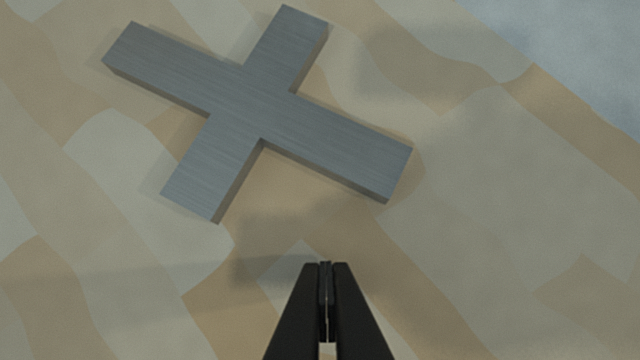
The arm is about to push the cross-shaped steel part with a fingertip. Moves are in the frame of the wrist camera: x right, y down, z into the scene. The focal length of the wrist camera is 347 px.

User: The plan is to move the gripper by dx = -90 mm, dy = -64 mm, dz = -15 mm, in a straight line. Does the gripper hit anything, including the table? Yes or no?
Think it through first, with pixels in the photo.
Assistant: Path of the gripper's tip: (326, 276) to (58, 98)
Height above the table: 6 mm to 39 mm
Nothing is in the way.
Answer: No

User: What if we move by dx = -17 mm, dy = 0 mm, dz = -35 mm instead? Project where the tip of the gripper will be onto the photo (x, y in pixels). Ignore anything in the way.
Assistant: (267, 311)
